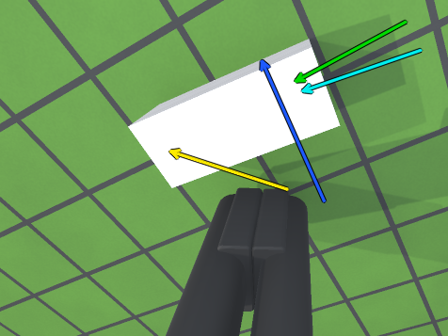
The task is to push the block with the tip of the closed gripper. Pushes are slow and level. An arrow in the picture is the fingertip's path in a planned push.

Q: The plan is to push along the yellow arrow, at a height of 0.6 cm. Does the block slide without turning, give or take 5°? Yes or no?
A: No
